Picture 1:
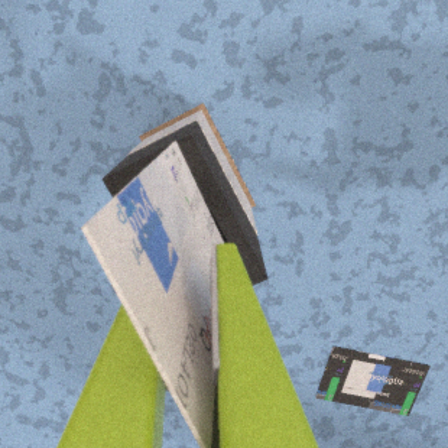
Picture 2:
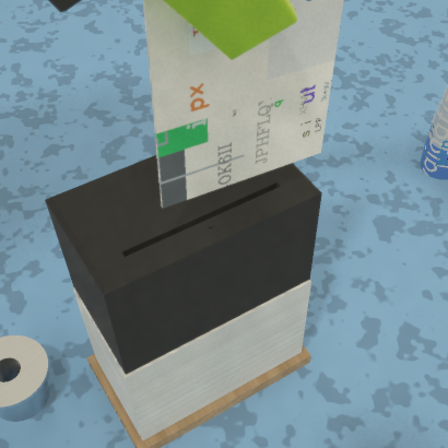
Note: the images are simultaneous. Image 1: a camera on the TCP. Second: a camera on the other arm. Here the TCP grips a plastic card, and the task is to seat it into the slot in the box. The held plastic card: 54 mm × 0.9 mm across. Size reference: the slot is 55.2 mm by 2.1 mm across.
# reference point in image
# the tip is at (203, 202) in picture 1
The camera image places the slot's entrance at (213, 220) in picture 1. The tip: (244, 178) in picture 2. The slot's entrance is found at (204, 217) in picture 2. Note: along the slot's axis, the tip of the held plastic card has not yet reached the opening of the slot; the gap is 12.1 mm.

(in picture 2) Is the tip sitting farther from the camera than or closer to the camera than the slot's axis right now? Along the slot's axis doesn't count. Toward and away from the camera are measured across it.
farther
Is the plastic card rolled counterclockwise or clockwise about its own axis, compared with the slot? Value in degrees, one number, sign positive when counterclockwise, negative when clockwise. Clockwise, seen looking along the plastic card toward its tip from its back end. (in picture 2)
-3
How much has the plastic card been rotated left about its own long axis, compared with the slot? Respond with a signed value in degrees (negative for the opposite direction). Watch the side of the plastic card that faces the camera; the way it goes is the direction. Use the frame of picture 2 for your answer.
+3
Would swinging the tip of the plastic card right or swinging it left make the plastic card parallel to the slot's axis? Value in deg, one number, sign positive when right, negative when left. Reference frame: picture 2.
+1
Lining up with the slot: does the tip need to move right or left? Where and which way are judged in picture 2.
left
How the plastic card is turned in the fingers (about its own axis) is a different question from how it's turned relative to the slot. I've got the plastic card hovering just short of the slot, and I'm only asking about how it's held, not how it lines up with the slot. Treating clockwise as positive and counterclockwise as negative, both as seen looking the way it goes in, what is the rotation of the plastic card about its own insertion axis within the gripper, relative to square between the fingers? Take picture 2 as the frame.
-24°
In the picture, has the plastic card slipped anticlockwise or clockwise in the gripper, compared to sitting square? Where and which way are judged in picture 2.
anticlockwise
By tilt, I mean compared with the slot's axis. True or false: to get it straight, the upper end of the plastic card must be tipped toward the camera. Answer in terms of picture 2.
True
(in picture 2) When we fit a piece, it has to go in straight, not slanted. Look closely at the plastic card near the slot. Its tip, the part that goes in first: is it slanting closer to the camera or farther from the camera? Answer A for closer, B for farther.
A
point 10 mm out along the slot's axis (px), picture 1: (213, 229)
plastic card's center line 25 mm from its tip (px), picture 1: (197, 226)
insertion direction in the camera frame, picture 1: [0.00, -0.23, 0.97]
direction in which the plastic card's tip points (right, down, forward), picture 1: [0.05, -0.20, 0.98]
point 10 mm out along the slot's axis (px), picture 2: (203, 194)
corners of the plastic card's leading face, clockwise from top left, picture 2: (165, 205), (315, 152), (317, 154), (167, 207)
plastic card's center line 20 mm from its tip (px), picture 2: (247, 123)
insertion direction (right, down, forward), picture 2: [-0.01, 0.61, 0.79]
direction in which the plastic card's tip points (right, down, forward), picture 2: [-0.04, 0.65, 0.76]
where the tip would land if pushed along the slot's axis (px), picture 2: (244, 206)
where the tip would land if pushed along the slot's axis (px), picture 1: (204, 192)
